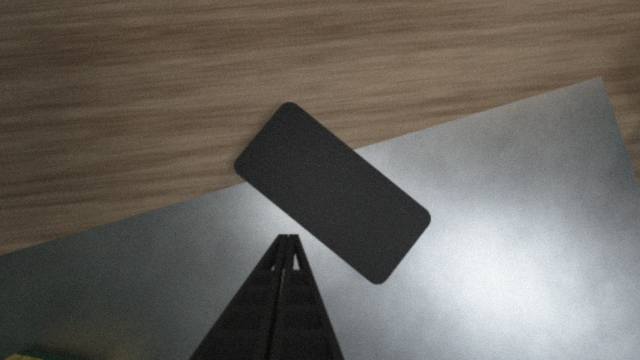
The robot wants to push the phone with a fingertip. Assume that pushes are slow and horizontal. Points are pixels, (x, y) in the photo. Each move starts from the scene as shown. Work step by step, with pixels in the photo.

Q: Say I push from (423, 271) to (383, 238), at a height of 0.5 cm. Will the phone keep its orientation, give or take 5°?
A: Center of mass: (332, 192)
Looking along the push, its line passes 0.3 cm left of the center of mass.
That leaves almost no lever to turn it.
Answer: Yes.

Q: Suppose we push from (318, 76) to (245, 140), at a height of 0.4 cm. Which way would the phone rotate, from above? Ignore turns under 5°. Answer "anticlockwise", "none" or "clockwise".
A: Center of mass: (332, 192)
Looking along the push, its line passes 7.4 cm right of the center of mass.
Pushing on the right turns it counterclockwise.
Answer: anticlockwise
